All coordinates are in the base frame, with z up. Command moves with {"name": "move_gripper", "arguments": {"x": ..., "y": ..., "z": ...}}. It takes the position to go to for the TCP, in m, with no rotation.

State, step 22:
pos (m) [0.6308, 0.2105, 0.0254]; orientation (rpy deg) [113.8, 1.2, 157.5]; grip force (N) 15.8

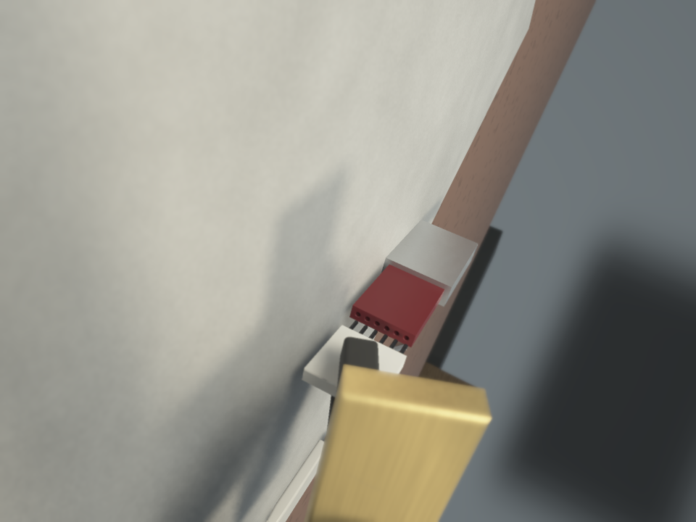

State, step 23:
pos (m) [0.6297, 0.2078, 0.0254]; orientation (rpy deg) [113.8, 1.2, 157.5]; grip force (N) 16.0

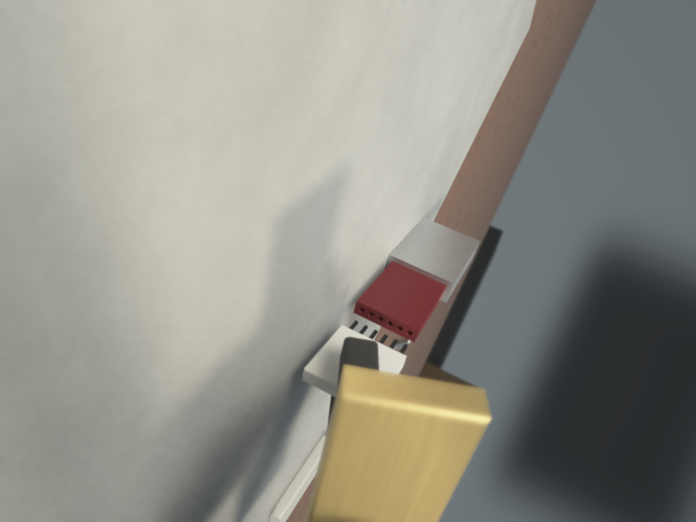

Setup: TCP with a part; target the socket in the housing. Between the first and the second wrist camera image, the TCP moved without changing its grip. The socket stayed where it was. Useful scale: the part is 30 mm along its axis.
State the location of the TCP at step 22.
[0.6308, 0.2105, 0.0254]
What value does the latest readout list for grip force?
16.0 N
